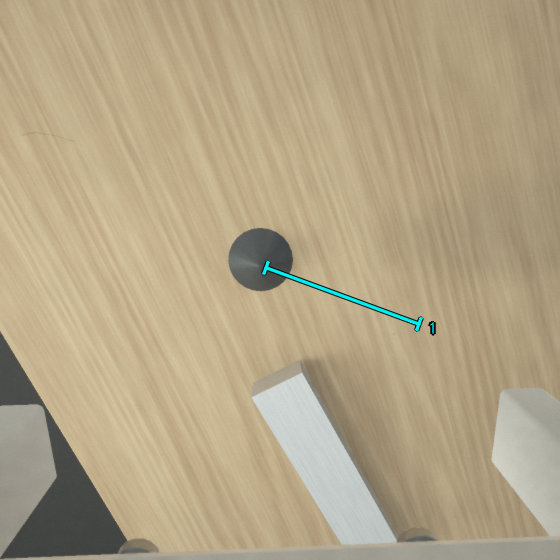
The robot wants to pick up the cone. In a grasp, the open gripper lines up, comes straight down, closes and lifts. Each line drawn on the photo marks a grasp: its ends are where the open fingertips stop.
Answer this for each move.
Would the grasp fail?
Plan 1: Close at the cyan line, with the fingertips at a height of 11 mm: Yes.
